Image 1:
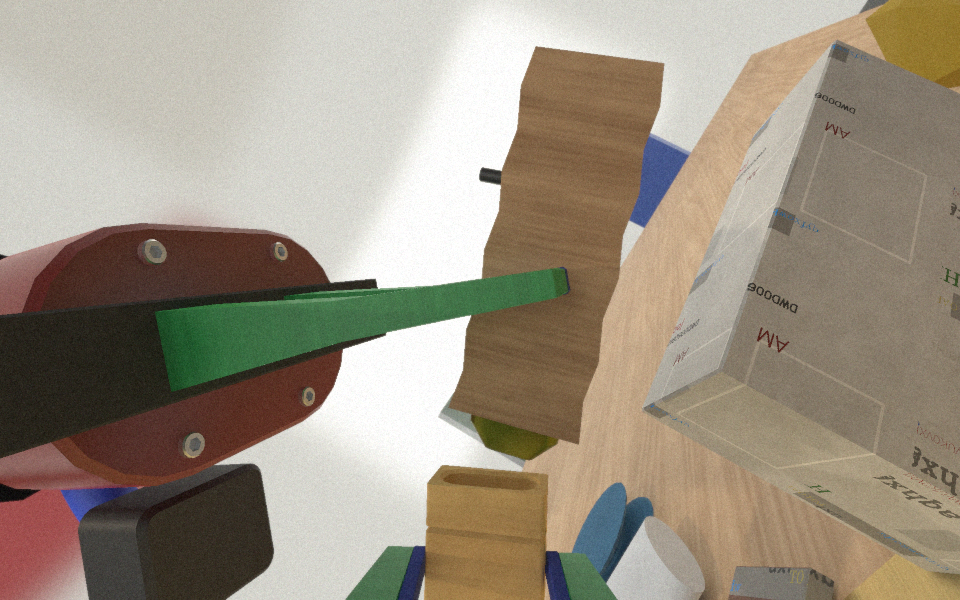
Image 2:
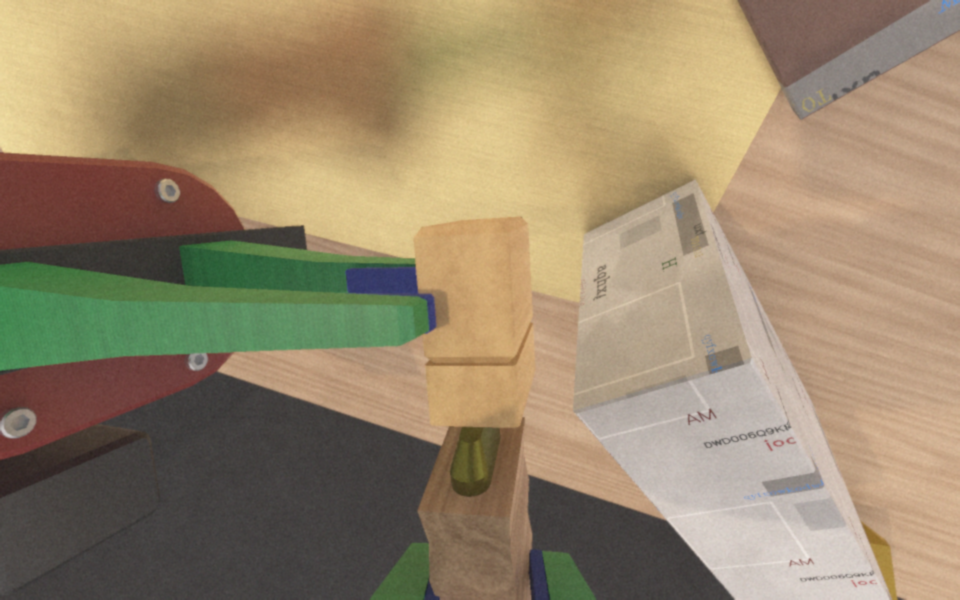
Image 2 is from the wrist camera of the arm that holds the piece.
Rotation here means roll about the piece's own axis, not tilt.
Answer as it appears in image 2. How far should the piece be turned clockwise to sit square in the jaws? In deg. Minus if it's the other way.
-7

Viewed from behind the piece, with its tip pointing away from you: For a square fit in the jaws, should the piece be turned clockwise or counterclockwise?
Clockwise

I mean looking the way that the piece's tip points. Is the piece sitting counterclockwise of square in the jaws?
Yes

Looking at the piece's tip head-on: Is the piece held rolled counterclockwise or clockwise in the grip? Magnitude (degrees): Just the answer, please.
7 degrees clockwise
